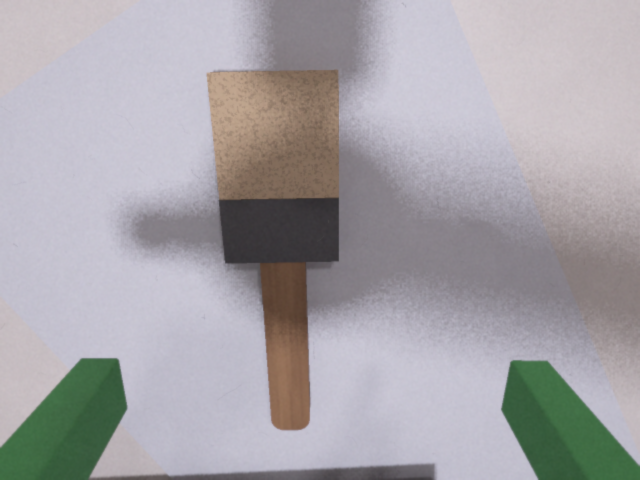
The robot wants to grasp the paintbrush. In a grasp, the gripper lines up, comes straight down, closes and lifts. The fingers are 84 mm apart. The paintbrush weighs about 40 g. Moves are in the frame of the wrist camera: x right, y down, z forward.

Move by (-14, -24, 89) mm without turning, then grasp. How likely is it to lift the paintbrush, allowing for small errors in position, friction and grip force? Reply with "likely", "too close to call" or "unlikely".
likely

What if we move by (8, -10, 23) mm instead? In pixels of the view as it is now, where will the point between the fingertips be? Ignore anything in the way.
(347, 319)

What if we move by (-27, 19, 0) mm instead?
(192, 469)

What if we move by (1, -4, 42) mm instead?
(319, 329)
